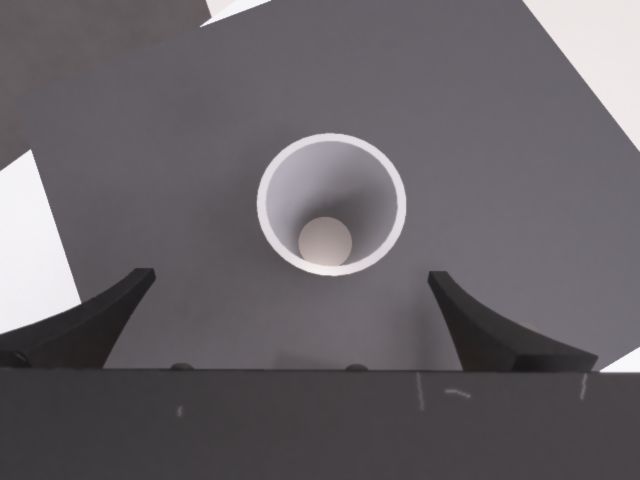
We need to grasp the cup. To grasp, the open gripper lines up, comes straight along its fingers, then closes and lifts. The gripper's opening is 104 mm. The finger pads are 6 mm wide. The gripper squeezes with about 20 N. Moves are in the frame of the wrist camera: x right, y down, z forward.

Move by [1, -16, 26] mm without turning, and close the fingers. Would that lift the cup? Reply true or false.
true

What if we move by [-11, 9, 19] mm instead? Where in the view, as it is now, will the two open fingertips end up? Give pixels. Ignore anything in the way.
[154, 288] and [389, 290]

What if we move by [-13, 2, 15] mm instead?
[144, 273] and [386, 275]

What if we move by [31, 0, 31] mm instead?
[254, 266] and [470, 268]
